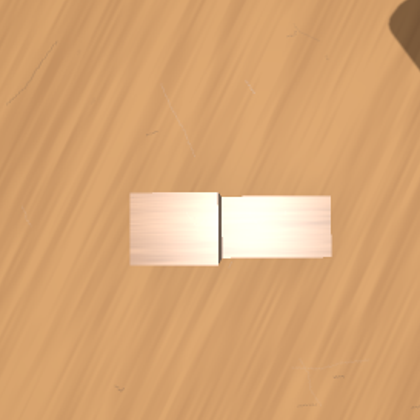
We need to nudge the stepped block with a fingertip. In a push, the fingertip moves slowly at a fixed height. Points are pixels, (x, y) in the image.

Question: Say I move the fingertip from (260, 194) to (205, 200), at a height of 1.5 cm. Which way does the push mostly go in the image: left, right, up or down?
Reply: left

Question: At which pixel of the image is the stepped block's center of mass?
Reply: (203, 227)

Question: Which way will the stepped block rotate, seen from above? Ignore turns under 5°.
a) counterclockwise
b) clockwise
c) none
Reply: a
